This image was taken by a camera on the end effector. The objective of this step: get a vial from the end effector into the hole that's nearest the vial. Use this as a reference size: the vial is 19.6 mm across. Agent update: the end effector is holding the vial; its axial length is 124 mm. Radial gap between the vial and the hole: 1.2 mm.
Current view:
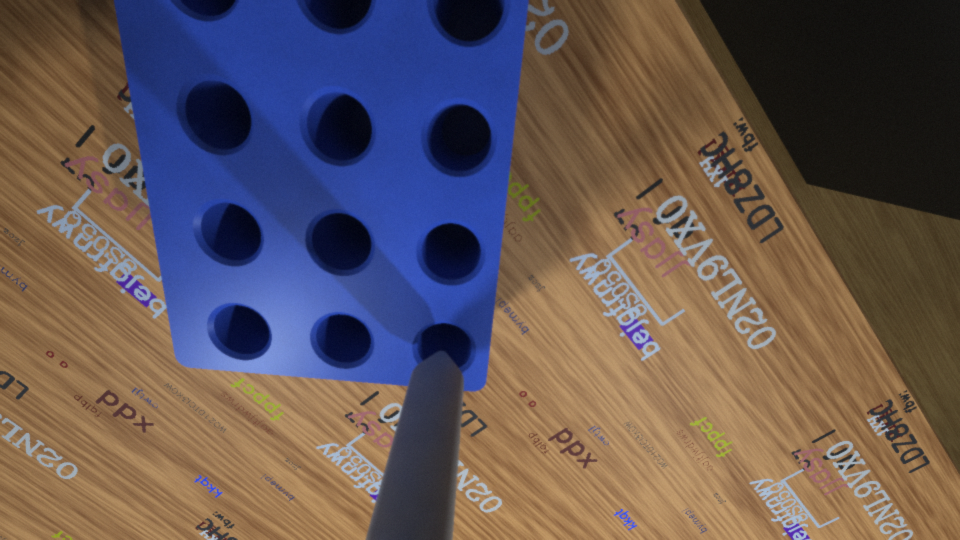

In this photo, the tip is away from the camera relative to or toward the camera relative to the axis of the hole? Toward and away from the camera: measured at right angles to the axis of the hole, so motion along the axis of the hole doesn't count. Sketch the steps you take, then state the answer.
Tip at (441, 356), hole at (444, 349)
Gap along the axis ≈ 1.2 mm
Pushed straight in, it lands at (441, 354)
Its miss has a component of 5.0 px away from the camera
Scale that way ≈ 2.17 px/mm
Offset = 5.0 / 2.17 = 2.3 mm
Answer: away
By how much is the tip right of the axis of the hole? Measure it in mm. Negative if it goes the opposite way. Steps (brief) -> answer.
Tip at (441, 356), hole at (444, 349)
Gap along the axis ≈ 1.2 mm
Pushed straight in, it lands at (441, 354)
Its miss has a component of 1.4 px left
Scale that way ≈ 2.5 px/mm
Offset = 1.4 / 2.5 = 0.6 mm
Answer: -0.6
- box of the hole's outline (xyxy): [416, 325, 471, 373]
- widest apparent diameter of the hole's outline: 55 px
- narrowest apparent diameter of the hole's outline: 48 px
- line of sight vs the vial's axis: 32°
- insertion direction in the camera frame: [0.01, -0.34, 0.94]
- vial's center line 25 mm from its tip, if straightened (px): (434, 394)
